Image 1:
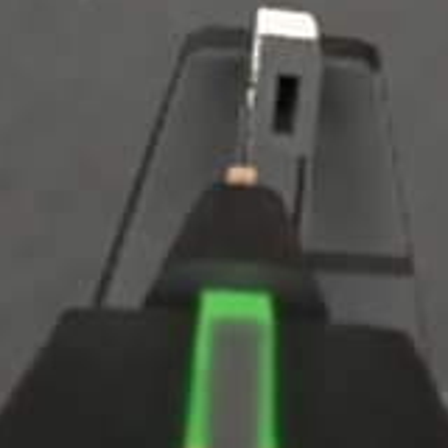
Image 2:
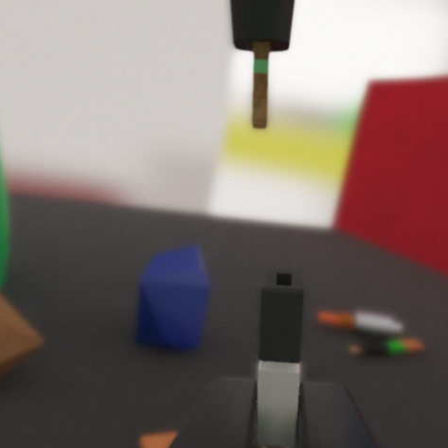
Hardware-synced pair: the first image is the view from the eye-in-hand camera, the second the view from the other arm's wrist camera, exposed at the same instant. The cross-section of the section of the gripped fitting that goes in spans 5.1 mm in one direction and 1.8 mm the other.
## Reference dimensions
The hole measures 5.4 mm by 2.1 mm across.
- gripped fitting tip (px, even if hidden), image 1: (240, 199)
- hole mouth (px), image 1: (286, 104)
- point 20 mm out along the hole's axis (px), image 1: (292, 168)
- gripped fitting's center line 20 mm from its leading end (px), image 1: (235, 302)
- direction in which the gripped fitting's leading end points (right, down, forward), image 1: [0.07, -0.09, 0.99]
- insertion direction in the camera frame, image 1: [0.06, -0.09, 0.99]
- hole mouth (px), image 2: (283, 278)
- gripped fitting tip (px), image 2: (259, 129)
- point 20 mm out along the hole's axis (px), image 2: (290, 124)
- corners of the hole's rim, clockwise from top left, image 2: (277, 272), (291, 273), (290, 285), (274, 284)
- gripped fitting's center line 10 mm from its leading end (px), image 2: (262, 37)
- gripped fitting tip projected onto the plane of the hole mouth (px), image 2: (255, 284)
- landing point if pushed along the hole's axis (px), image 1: (242, 133)
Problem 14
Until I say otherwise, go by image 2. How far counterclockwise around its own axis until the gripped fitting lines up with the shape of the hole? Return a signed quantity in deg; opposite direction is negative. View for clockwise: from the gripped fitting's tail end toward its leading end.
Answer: -3
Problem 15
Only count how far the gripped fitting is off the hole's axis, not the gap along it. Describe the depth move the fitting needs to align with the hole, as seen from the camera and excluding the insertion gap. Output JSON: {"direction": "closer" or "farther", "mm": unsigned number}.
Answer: {"direction": "farther", "mm": 2.8}
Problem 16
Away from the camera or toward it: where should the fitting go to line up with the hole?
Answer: Away from it
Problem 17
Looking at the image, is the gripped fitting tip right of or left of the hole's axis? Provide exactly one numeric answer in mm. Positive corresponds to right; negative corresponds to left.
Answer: -3.7
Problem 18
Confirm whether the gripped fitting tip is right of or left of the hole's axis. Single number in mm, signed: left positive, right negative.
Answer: 3.7
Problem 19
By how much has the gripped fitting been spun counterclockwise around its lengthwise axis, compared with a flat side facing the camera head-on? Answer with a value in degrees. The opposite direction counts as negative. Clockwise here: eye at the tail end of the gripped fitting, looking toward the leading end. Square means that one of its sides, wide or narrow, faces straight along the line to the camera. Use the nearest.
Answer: -2
